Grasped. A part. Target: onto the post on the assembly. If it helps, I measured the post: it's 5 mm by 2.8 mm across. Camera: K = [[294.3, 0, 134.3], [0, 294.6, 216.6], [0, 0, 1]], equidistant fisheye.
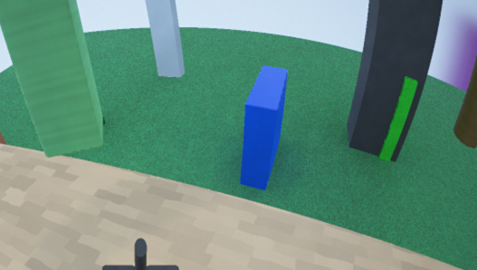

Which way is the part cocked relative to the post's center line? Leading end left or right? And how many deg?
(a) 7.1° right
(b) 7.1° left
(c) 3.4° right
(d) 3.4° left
a

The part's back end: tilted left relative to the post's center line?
Yes

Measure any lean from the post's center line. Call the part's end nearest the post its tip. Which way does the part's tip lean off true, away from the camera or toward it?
Toward

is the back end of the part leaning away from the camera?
yes

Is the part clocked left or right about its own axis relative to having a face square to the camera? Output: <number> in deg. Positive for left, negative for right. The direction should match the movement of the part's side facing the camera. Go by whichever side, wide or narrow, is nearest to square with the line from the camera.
11.8

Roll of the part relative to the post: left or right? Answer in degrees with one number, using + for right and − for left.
6.3

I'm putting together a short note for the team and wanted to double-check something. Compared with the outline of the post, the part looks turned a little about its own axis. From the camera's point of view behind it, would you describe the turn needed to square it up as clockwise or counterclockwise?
Clockwise

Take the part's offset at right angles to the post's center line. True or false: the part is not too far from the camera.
False

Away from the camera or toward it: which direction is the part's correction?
Toward the camera.

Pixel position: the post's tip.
(140, 247)

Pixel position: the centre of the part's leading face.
(76, 135)

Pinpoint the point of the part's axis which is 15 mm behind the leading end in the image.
(49, 38)

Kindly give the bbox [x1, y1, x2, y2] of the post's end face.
[134, 238, 146, 256]

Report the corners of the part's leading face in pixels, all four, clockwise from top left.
(55, 125), (103, 115), (103, 147), (45, 159)

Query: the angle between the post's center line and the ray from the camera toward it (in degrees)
35.0°

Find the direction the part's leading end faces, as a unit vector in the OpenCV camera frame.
[0.15, 0.69, 0.70]

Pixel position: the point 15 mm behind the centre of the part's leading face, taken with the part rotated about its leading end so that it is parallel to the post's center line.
(62, 37)

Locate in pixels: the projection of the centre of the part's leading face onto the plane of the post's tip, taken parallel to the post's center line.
(96, 246)
